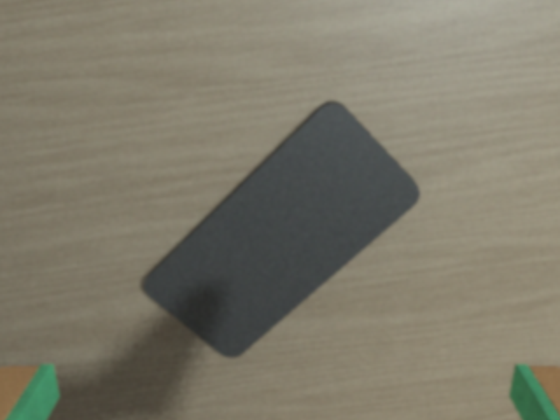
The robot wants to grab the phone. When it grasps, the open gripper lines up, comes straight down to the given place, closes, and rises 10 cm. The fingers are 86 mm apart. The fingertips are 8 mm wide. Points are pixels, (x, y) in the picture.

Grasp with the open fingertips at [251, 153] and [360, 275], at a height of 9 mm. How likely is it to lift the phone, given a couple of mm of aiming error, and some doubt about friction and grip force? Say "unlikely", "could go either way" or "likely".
could go either way
